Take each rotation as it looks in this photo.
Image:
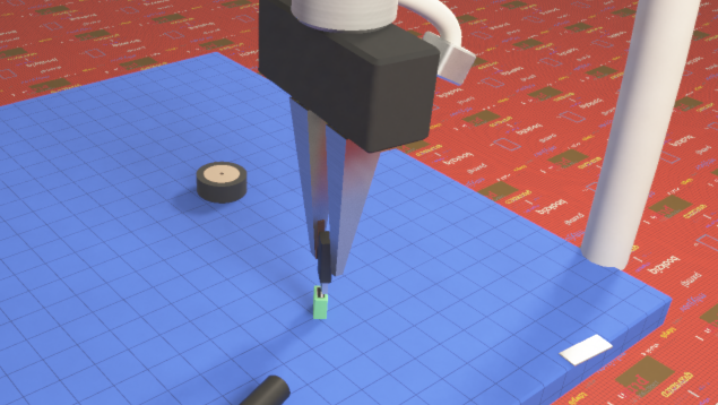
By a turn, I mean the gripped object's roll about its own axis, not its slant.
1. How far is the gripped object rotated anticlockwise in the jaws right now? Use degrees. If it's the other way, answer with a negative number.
-25.1

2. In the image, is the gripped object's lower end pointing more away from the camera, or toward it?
Away

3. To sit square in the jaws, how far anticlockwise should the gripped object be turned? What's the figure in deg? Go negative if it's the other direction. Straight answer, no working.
25.1
